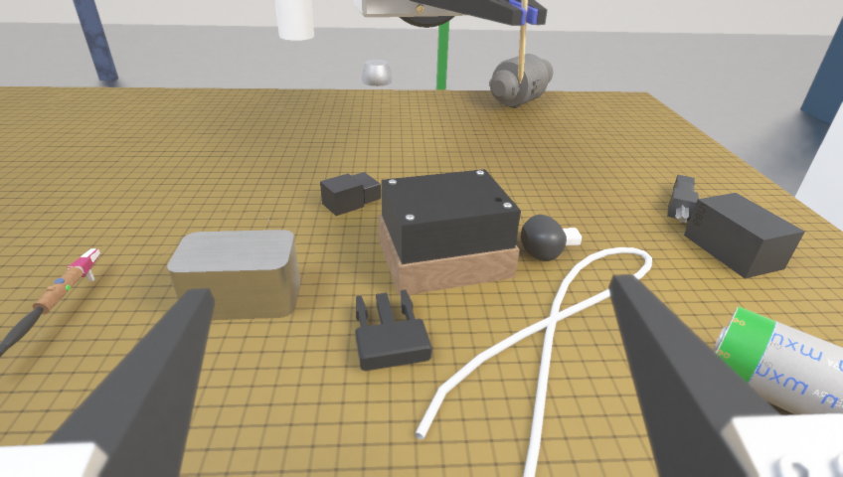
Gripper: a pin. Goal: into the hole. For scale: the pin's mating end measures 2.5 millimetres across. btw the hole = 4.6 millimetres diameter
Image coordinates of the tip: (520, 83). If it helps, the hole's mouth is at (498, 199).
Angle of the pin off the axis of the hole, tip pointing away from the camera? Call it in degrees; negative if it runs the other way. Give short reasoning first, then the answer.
If it were straight, the pin would be seen about 74° from end-on
It's seen about 68° from end-on
Its back end leans 74 - 68 = 6° nearer to the camera, so its tip points further from the camera
So: 6
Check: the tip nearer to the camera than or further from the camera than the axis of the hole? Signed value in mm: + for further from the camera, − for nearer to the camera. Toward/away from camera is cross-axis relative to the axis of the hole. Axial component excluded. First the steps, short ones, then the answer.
Tip at (520, 83), hole at (498, 199)
Gap along the axis ≈ 64.7 mm
Pushed straight in, it lands at (503, 205)
Its miss has a component of 4.9 px nearer to the camera
Scale that way ≈ 0.9 px/mm
Offset = 4.9 / 0.9 = 5.4 mm
So: -5.4
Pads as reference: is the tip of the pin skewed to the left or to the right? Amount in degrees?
7° right
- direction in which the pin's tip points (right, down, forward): [0.07, 0.78, 0.62]
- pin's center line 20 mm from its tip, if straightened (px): (526, 37)
